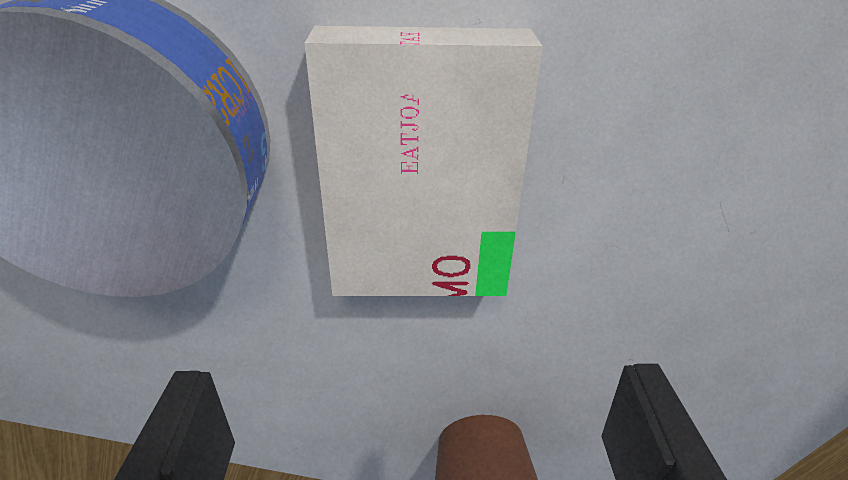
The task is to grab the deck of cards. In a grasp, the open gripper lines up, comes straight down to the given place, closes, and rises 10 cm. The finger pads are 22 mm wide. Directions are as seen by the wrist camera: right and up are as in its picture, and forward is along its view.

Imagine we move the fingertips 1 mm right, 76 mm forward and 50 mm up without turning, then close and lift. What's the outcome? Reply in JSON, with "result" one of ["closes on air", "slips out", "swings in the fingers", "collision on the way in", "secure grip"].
{"result": "secure grip"}
